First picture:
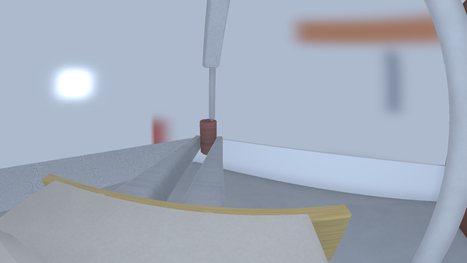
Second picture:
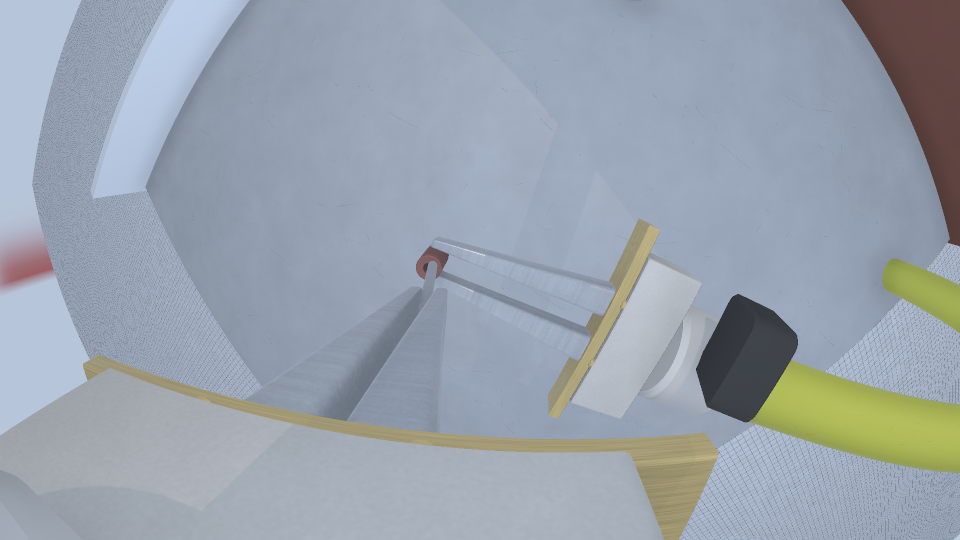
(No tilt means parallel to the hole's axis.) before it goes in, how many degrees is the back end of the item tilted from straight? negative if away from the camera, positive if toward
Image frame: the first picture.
+7°

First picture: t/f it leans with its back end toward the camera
true

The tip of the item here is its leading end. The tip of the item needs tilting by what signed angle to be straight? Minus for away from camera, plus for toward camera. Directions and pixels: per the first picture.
+7°

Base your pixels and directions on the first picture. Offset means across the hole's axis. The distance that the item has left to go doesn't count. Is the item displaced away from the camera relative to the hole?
No

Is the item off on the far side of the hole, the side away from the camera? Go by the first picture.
No

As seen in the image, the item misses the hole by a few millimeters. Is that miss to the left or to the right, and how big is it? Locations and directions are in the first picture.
To the right, 2.6 mm
